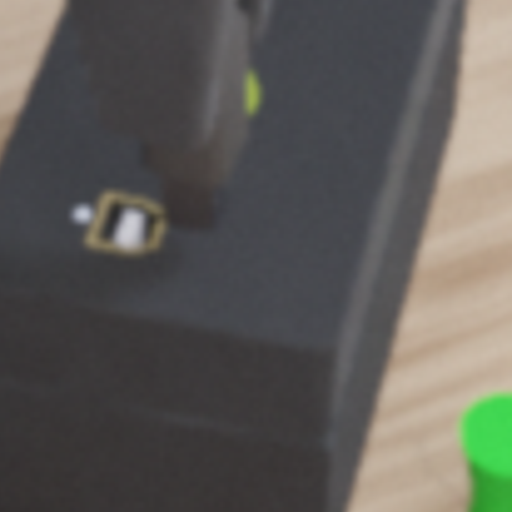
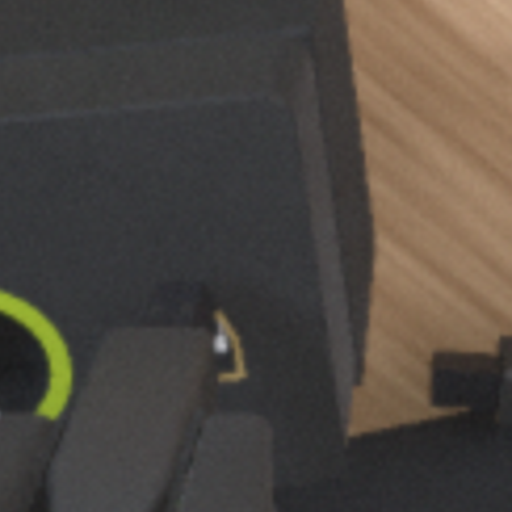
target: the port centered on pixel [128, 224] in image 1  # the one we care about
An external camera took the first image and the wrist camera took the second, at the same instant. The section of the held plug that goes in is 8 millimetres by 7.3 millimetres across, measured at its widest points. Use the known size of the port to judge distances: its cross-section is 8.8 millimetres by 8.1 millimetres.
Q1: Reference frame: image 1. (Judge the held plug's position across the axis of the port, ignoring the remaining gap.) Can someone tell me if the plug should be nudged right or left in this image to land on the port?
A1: It should be nudged left.

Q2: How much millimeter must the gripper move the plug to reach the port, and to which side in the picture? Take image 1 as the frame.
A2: 9.5 mm to the left

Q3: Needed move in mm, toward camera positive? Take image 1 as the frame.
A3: -3.1 mm

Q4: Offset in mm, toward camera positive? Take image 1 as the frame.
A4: 3.1 mm

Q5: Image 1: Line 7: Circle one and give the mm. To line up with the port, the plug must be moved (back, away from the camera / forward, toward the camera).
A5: Back, away from the camera, 3.1 mm
